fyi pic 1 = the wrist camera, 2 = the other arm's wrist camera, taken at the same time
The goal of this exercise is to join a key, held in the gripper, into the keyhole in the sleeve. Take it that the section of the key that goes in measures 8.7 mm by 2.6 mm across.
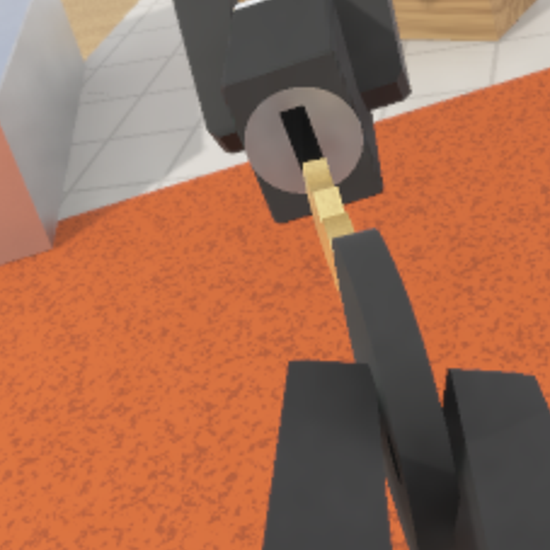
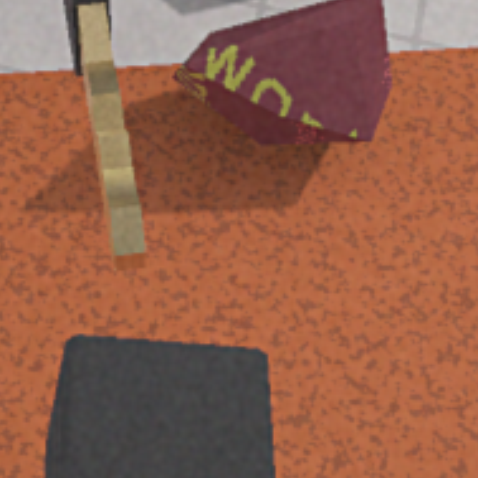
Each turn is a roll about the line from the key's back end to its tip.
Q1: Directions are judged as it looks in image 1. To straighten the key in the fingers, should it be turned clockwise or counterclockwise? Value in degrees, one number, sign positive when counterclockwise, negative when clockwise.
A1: -15

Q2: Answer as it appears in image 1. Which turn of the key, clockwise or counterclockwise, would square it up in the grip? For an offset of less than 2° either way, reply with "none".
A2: Clockwise

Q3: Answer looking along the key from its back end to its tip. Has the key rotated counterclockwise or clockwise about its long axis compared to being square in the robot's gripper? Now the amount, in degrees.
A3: 15° counterclockwise

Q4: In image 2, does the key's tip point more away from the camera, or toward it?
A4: Toward
